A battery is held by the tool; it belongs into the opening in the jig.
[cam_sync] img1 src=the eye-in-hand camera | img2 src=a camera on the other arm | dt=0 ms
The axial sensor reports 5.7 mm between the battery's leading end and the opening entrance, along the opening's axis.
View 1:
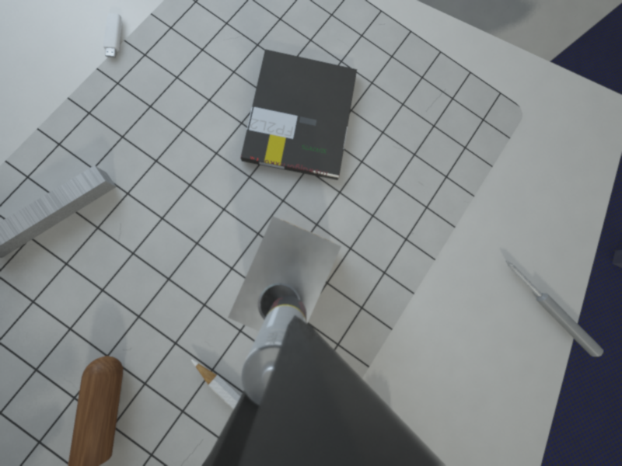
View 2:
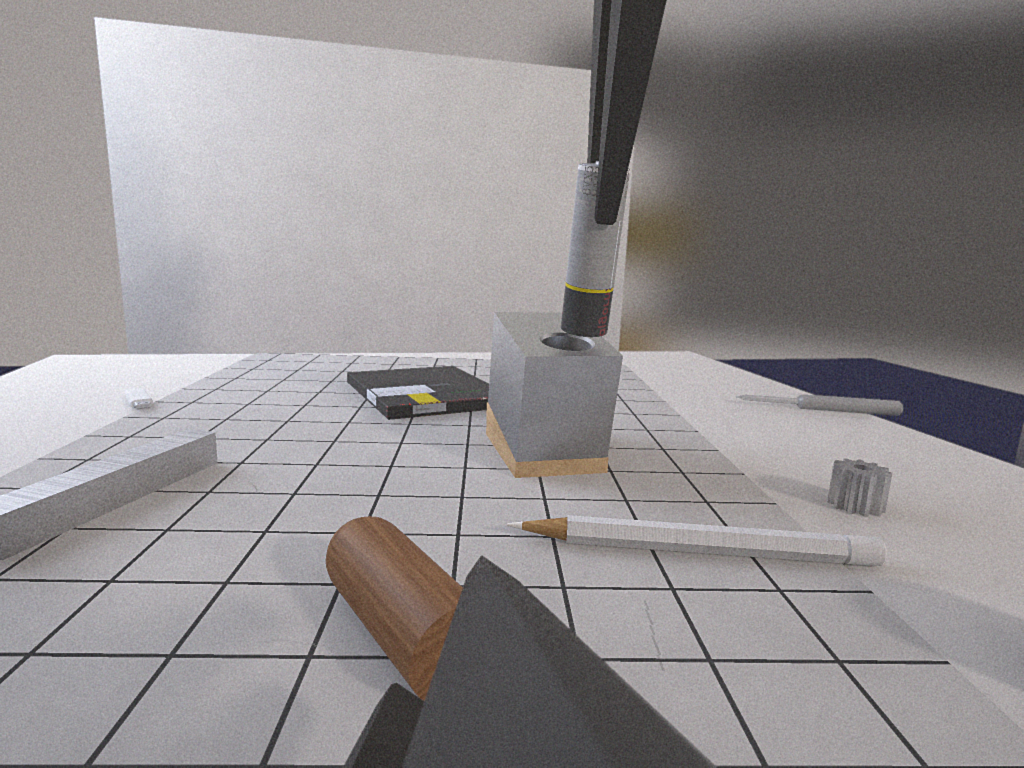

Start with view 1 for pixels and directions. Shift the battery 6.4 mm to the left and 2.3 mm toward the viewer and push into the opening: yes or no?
Yes. It's already straight, so go ahead.
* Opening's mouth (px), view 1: x=279, y=304
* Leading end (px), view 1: x=288, y=314
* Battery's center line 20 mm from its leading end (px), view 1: x=285, y=326
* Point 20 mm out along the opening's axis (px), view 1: x=275, y=314
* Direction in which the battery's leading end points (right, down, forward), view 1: [-0.01, -0.01, 1.00]
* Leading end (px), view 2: x=583, y=330
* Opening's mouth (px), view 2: x=567, y=341
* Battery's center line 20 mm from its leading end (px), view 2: x=589, y=286
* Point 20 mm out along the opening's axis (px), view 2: x=572, y=298
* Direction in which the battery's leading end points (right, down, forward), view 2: [-0.08, 0.92, 0.38]
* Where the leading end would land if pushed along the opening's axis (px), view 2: x=582, y=342
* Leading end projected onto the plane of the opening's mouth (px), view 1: x=288, y=311
